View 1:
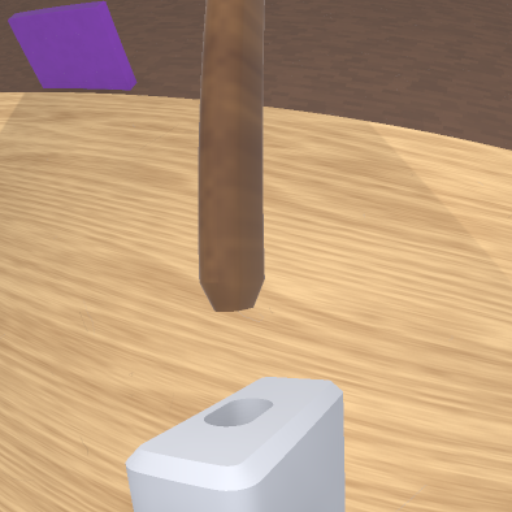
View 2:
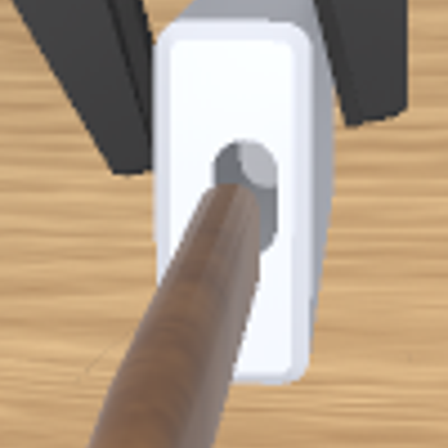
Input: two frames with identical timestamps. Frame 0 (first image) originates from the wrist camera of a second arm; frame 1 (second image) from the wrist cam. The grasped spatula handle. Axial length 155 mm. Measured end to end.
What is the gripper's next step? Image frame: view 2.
It's lined up and straight, so slide it straight in.
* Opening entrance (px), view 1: (239, 411)
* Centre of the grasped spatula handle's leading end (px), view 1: (234, 309)
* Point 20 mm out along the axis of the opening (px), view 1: (233, 273)
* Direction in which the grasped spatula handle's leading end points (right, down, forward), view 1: [0.02, 1.00, 0.02]
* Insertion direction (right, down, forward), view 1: [0.02, 1.00, 0.02]
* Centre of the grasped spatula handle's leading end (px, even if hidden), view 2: (232, 233)
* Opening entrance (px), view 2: (245, 199)
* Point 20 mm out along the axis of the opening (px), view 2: (227, 246)
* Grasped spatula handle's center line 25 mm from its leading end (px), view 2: (205, 305)
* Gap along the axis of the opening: 15.0 mm
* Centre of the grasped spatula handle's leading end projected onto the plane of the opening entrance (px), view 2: (245, 199)
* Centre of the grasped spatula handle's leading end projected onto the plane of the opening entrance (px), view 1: (239, 411)
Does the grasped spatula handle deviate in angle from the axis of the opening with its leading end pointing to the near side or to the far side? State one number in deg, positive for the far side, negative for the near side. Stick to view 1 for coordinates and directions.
0.0
